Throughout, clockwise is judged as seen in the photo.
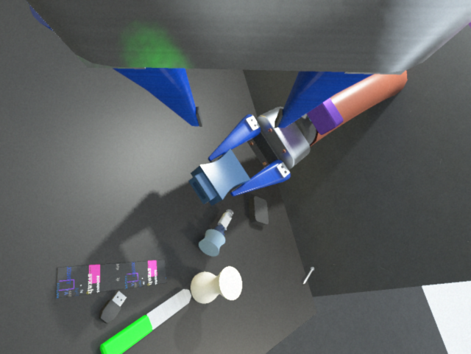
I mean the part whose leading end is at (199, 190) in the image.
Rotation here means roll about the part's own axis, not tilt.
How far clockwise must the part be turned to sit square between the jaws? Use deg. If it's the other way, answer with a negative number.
0
